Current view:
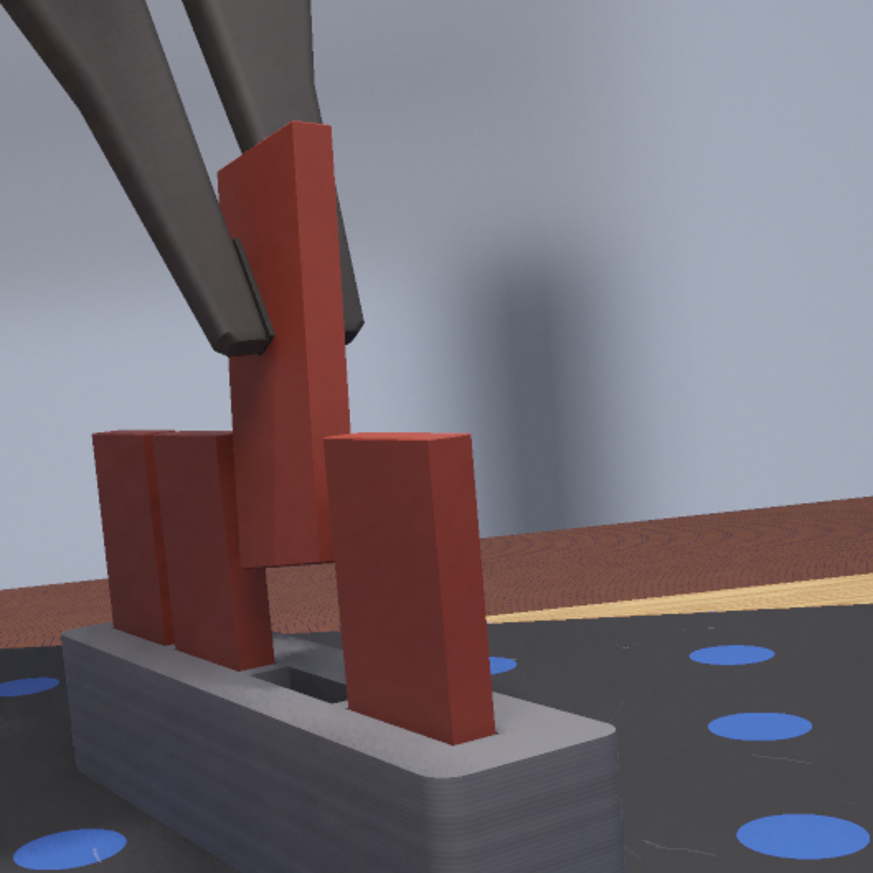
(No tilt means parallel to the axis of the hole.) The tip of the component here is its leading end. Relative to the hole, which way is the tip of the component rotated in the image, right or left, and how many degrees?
Left, 2 degrees
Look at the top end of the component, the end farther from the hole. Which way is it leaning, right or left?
Right
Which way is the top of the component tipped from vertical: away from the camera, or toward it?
away
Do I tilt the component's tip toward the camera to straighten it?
No.
